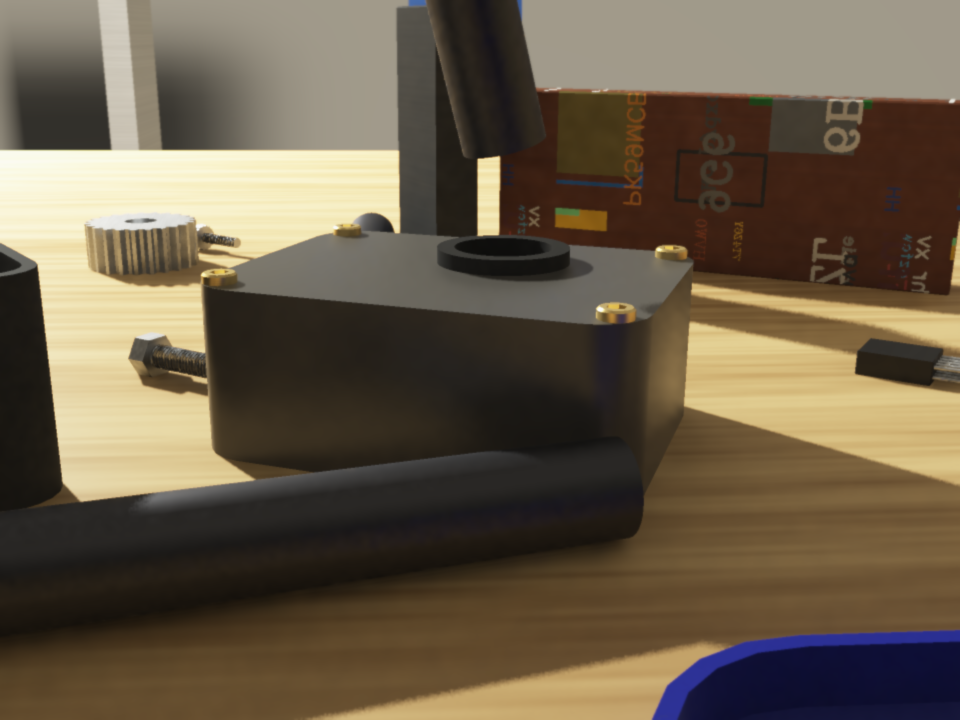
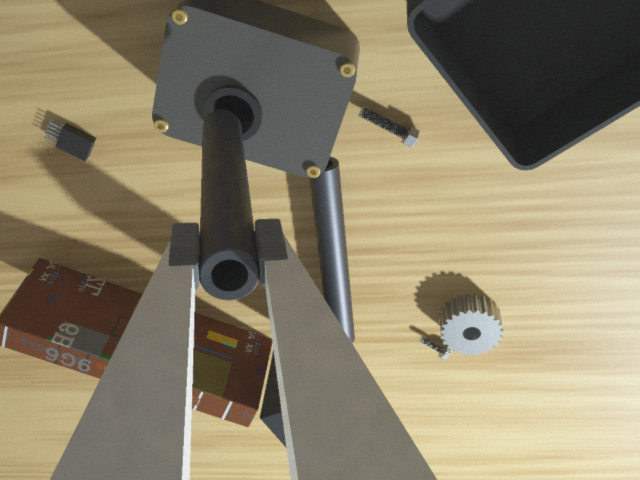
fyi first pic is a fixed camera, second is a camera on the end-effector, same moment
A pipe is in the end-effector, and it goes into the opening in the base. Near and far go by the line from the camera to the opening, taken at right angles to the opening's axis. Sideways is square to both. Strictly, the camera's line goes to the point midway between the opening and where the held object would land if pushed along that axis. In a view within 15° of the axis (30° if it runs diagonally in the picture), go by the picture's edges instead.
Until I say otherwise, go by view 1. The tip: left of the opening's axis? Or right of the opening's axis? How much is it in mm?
Left, 0.1 mm
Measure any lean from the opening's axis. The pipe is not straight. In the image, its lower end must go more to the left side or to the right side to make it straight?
left
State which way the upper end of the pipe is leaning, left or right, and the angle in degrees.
Left, 14 degrees
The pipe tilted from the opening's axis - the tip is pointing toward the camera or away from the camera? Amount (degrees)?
Away, 8°
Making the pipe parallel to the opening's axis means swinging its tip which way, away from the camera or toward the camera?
Toward
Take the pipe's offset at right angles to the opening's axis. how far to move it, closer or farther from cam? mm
farther, 4.3 mm
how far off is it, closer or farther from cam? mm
closer, 4.3 mm
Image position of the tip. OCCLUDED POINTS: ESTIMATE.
(504, 144)
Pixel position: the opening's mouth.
(503, 246)
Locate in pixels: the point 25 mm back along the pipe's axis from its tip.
(475, 18)
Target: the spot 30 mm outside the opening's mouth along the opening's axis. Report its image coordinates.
(505, 100)
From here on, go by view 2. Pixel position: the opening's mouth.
(232, 115)
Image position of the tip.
(222, 128)
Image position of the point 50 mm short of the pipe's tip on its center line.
(224, 170)
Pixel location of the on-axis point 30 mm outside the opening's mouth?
(218, 145)
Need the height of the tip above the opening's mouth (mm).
21.5 mm
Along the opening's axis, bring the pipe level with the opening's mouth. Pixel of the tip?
(231, 107)
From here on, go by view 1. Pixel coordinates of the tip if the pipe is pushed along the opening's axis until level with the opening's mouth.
(503, 250)
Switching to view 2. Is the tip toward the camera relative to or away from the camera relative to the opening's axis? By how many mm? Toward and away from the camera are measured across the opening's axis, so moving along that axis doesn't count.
Toward, 3.8 mm
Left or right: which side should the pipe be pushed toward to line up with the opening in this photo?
right
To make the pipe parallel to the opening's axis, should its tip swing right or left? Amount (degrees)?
Right, 8°
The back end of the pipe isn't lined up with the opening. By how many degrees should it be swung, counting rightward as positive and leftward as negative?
-8°
